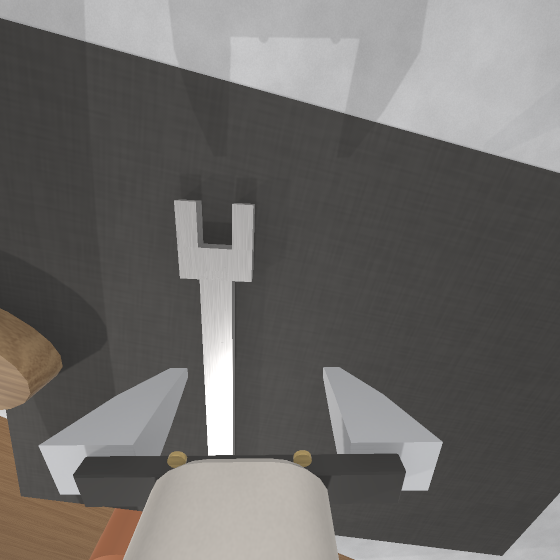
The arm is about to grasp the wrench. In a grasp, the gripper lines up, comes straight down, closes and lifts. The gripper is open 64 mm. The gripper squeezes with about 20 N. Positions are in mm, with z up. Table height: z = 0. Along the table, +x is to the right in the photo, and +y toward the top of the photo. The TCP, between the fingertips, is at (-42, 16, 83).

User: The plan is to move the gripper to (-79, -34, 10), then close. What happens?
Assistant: It's held firmly, and lifts cleanly.

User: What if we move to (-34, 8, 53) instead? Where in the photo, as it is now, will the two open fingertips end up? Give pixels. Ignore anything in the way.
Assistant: (219, 347) and (326, 347)

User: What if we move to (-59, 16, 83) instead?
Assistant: (151, 371) and (286, 371)

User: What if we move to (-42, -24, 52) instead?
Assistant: (211, 390) and (311, 389)

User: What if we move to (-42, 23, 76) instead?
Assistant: (190, 351) and (321, 350)

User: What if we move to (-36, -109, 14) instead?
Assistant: (237, 433) and (309, 432)

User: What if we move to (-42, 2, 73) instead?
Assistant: (197, 380) and (318, 380)

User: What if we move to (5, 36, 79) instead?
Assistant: (288, 330) and (425, 329)

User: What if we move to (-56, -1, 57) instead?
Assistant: (181, 366) and (290, 366)
